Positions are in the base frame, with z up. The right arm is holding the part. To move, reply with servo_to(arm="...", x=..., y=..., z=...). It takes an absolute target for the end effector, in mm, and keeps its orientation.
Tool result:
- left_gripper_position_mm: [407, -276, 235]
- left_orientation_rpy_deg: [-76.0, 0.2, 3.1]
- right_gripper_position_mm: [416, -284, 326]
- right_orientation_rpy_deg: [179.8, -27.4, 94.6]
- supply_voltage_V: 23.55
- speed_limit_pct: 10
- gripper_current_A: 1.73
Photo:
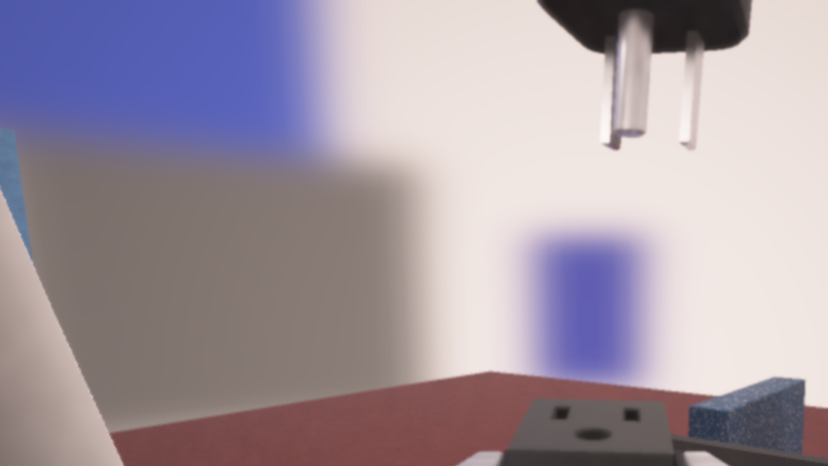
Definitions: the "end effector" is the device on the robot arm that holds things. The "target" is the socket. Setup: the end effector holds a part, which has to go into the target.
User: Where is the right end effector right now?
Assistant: [416, -284, 326]
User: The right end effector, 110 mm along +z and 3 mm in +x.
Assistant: servo_to(arm="right", x=419, y=-284, z=436)
